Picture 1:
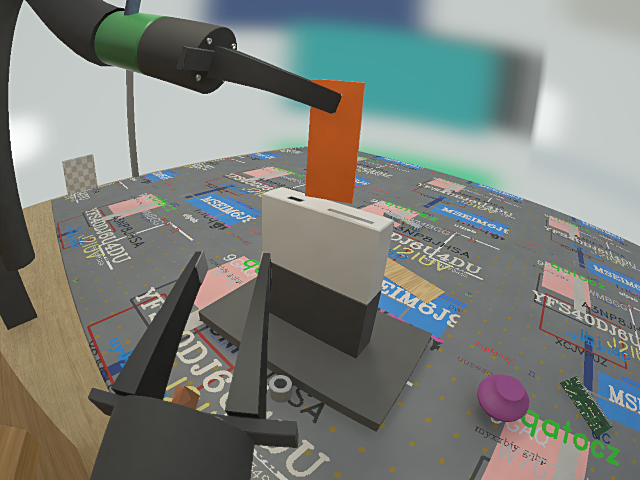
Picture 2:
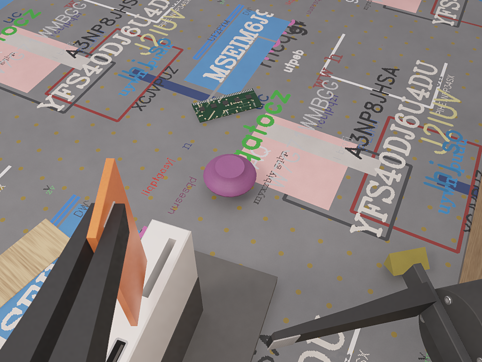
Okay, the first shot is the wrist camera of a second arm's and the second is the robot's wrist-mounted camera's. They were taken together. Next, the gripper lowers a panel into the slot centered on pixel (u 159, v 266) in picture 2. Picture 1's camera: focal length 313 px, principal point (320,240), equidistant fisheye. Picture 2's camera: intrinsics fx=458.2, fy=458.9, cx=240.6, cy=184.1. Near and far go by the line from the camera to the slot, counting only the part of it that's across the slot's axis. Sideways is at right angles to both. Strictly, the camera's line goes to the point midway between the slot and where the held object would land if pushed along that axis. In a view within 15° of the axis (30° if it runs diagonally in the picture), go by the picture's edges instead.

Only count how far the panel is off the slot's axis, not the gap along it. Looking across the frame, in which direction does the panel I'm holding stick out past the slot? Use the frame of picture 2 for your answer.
To the left.
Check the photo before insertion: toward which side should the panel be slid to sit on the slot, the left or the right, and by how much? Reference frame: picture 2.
The right, 14 mm
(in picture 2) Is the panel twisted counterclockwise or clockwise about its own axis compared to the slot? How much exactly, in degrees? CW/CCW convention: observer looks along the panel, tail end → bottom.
Counterclockwise, 18°
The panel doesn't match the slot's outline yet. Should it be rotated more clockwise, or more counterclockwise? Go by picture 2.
It should be rotated more clockwise.
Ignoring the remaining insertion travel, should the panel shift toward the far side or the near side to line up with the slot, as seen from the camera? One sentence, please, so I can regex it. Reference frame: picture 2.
It should shift toward the far side.
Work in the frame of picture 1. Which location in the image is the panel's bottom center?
(328,199)
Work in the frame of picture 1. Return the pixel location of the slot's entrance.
(350,215)
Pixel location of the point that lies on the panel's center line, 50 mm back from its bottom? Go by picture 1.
(334,130)
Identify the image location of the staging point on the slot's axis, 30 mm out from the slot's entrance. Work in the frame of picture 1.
(354,174)
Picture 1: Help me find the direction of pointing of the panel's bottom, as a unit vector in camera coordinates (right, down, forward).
[-0.07, 0.89, 0.45]
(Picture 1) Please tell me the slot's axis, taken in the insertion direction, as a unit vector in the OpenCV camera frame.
[-0.07, 0.89, 0.45]
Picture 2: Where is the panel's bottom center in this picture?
(139,292)
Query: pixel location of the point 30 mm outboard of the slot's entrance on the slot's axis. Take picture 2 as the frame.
(151,238)
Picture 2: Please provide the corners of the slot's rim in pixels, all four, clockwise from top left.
(169,237), (176,240), (148,298), (140,295)
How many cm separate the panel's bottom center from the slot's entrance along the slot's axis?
0.7 cm
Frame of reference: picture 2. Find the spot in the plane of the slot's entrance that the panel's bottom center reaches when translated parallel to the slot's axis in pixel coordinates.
(141,297)
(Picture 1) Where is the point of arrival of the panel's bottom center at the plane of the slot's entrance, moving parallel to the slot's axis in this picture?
(327,208)
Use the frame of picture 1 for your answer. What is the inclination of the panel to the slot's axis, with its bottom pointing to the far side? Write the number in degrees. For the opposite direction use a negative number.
0
